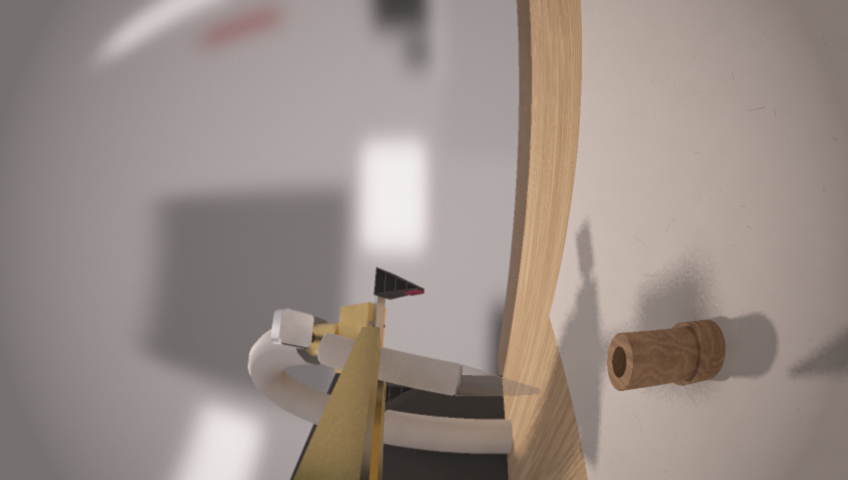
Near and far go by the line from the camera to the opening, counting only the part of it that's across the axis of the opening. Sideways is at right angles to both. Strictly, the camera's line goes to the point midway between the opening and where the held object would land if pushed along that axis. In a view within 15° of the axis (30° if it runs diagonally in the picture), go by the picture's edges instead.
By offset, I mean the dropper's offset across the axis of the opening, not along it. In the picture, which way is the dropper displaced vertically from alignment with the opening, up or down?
Down
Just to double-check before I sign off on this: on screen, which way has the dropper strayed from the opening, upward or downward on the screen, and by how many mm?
Downward, 8.9 mm
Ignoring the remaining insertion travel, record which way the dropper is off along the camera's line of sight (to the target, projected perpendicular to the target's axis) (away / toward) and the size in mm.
Away, 5.2 mm
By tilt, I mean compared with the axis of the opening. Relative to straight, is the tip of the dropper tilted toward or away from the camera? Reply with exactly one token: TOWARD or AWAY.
AWAY
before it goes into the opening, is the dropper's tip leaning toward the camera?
no
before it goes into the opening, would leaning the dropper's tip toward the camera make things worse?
no
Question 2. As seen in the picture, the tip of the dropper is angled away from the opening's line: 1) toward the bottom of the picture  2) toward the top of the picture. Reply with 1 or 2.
1
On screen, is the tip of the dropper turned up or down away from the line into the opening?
down
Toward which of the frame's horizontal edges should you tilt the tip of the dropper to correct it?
Toward the top edge
